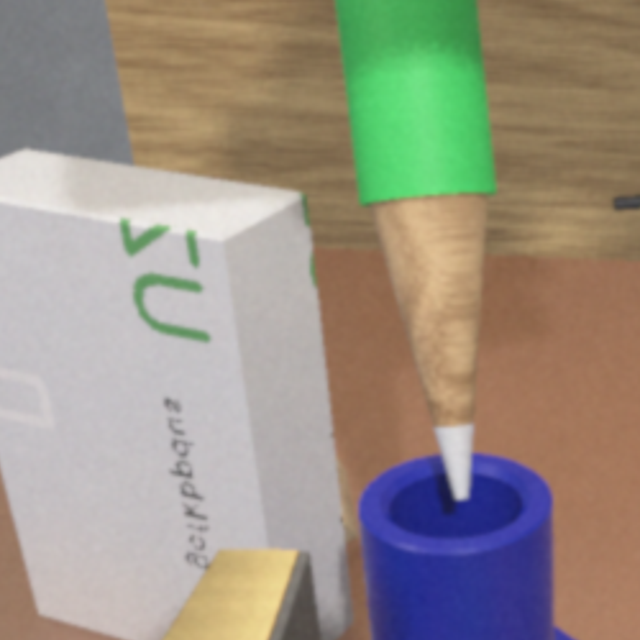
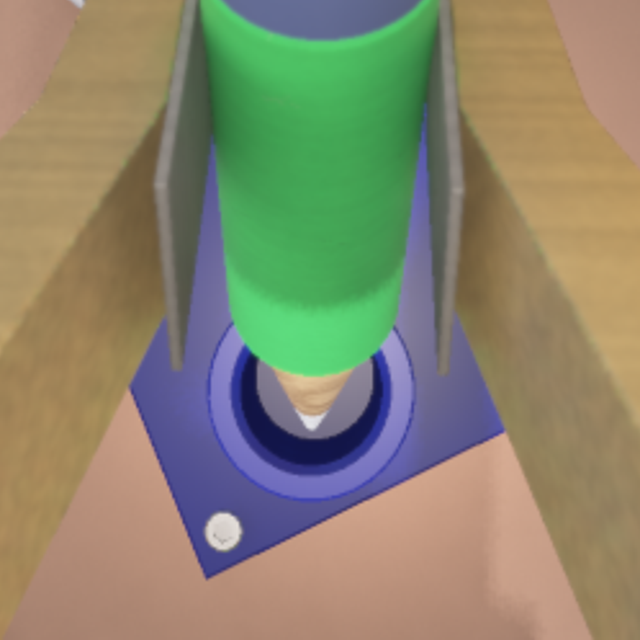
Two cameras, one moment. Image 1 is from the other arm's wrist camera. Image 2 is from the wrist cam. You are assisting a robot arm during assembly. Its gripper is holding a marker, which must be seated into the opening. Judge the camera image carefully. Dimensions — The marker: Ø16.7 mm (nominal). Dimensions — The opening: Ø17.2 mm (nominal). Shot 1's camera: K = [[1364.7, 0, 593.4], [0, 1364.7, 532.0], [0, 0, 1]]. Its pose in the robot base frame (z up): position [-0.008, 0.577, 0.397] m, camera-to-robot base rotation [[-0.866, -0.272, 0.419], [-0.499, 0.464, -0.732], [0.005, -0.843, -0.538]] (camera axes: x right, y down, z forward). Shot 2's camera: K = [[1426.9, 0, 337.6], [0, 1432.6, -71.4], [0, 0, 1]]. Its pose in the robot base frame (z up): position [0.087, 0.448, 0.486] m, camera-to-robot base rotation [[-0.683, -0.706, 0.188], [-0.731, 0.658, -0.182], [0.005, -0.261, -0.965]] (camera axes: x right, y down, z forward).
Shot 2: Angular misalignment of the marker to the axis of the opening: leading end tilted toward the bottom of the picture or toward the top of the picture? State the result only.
Down
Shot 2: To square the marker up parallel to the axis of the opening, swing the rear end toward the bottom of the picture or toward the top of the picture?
Down
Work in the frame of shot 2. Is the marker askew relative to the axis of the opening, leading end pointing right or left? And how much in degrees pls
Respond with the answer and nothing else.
1° left
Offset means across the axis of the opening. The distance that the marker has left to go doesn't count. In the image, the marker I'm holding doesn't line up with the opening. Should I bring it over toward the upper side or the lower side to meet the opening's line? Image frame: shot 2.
upper
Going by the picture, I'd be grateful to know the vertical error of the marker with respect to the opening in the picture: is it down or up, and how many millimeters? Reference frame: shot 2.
Down, 4 mm
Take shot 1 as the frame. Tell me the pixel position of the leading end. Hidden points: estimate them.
(461, 497)
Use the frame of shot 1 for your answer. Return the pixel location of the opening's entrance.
(455, 498)
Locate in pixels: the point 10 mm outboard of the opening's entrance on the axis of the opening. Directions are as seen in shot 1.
(451, 429)
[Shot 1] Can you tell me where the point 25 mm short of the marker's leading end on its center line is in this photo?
(439, 297)
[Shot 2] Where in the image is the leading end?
(311, 422)
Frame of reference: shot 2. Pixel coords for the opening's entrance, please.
(311, 390)
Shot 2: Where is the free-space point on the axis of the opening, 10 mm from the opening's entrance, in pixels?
(309, 394)
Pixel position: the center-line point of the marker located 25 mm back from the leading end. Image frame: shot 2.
(313, 339)
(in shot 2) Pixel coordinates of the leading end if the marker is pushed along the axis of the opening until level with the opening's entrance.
(312, 421)
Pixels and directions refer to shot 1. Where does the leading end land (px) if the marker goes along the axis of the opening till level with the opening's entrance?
(462, 511)
